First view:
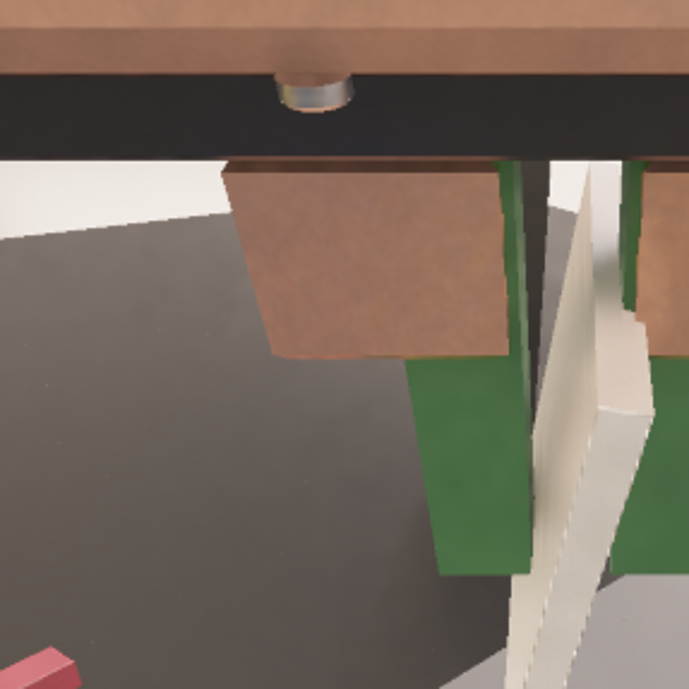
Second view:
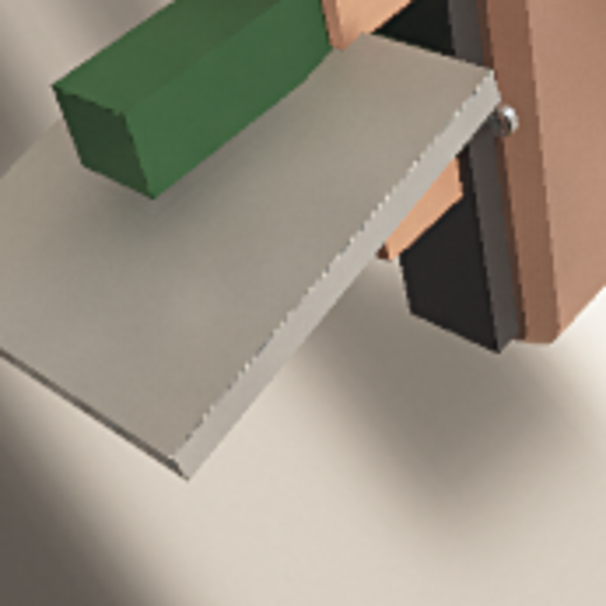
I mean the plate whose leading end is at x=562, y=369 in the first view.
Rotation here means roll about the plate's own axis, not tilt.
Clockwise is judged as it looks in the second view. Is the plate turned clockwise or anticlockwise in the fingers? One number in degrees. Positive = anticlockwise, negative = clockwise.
12
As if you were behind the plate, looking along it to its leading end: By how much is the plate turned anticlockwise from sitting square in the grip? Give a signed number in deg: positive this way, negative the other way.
-12
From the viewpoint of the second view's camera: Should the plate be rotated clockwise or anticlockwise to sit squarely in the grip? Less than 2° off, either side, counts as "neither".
Clockwise
